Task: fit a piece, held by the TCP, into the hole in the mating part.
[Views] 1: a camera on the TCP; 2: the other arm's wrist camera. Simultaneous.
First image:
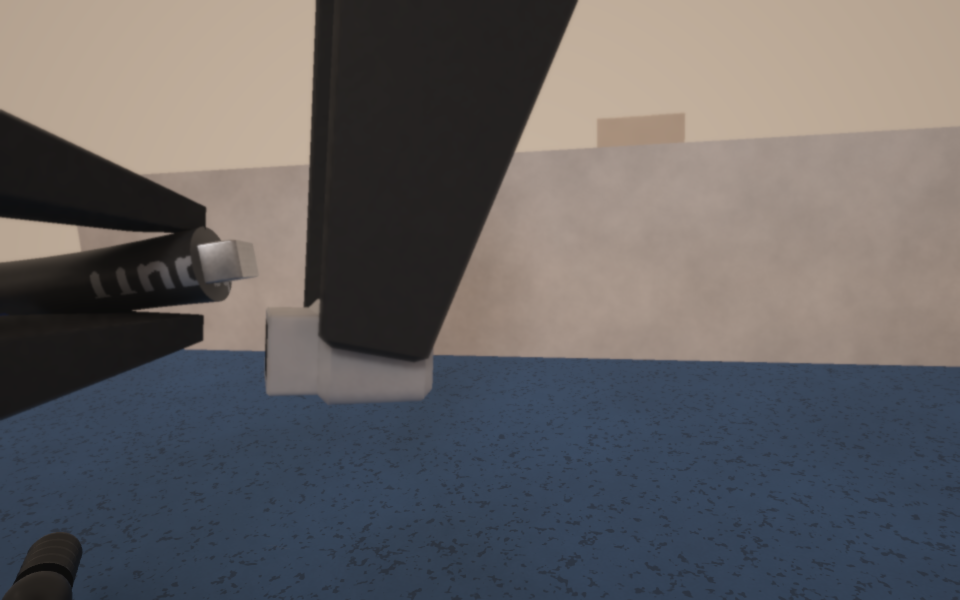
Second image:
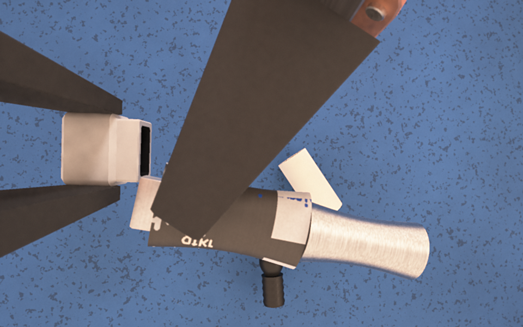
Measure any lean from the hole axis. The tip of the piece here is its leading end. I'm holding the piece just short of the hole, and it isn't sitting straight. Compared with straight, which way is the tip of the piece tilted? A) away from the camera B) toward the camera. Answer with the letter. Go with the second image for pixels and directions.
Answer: B
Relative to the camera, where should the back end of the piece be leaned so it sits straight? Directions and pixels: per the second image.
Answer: Toward the camera
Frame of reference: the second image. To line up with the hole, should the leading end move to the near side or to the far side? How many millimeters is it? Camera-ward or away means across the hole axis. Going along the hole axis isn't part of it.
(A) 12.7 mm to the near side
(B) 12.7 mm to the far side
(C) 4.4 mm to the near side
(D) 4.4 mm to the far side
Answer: B
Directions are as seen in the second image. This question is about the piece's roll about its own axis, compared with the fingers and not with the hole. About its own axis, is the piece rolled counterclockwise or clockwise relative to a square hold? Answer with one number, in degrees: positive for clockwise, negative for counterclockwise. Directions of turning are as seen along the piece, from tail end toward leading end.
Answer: +1
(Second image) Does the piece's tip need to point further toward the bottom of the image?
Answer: Yes
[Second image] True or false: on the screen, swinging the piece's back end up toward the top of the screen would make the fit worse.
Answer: False
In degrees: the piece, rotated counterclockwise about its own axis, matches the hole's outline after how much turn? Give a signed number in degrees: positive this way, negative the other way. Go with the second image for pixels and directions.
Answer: 0
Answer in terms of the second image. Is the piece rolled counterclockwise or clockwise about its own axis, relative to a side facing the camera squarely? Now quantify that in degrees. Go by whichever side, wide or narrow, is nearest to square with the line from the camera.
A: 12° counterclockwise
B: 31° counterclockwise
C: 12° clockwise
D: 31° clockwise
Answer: A
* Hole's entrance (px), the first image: (266, 347)
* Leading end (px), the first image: (248, 259)
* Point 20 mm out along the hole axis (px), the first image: (116, 348)
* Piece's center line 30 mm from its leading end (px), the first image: (60, 288)
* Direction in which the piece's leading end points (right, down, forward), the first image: [0.97, -0.17, 0.17]
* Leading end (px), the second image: (136, 200)
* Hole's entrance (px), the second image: (145, 151)
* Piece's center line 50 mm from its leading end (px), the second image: (299, 230)
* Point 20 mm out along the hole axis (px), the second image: (206, 153)
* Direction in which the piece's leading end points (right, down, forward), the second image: [-0.96, -0.21, -0.21]
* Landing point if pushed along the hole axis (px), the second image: (126, 200)
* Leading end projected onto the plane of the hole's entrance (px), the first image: (266, 259)
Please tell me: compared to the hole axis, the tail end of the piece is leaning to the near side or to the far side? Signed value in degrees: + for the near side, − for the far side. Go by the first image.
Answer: -11
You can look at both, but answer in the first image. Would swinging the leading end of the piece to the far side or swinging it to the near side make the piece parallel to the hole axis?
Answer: Far side
